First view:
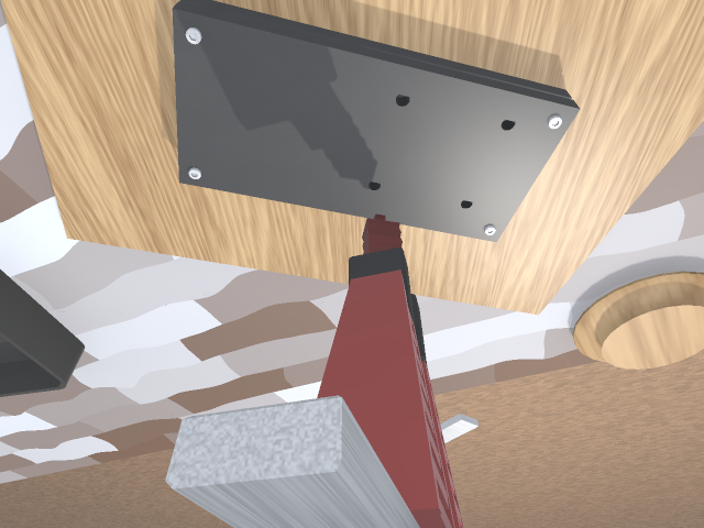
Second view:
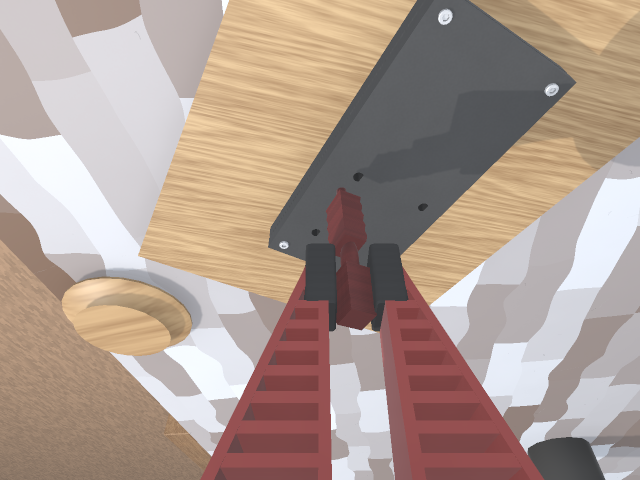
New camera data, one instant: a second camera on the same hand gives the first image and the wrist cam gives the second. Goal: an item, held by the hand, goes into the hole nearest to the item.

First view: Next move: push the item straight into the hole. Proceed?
Not yet. Swing the item's back end 2.3° away from the camera, pivoting on its tip. Roll it 3.0° clockwise, as seen from its back end. Shift the item 0.12 cm left and 0.69 cm toward the camera. Then slide it straight in.
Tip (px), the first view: (379, 216)
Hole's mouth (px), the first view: (374, 185)
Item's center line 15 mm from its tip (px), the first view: (382, 245)
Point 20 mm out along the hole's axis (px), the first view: (376, 222)
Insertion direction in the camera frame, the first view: [0.00, -0.71, 0.70]
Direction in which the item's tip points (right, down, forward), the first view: [0.00, -0.68, 0.73]
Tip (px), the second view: (341, 191)
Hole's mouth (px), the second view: (358, 177)
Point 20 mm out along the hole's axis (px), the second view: (362, 211)
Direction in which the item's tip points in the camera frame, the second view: [-0.04, -0.72, 0.69]
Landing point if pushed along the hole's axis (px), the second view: (340, 176)
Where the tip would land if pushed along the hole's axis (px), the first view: (378, 201)
